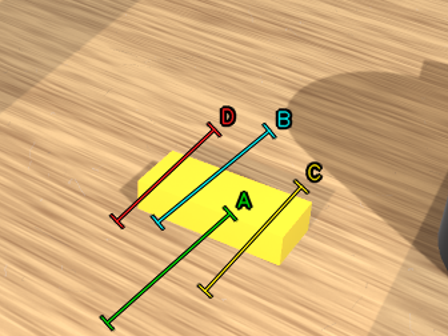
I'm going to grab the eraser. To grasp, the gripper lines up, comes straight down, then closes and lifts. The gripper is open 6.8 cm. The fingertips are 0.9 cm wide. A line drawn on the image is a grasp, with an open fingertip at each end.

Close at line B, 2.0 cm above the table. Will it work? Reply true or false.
false
